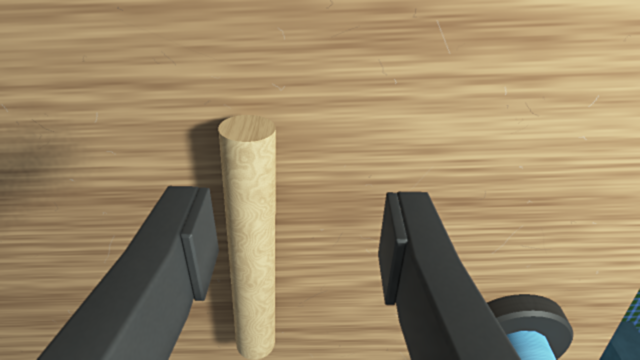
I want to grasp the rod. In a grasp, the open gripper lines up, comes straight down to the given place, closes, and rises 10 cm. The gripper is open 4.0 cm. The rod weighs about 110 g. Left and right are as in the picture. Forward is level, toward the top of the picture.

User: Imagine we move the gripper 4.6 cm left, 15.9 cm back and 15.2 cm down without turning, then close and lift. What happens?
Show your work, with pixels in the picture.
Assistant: Open fingertips: (225, 250) and (279, 251)
Their height above the table: 1.1 cm
Way in: clear.
The fingers overlap it by 2.2 cm from their tips.
Width at the pads: 3.3 cm
Once gripped, the pads press on it head-on.
Weight: about 110 g
Center of mass: (252, 255), 0.1 cm horizontally from the middle of where it's gripped
The pads can hold that.
Answer: It's held firmly, and lifts cleanly.
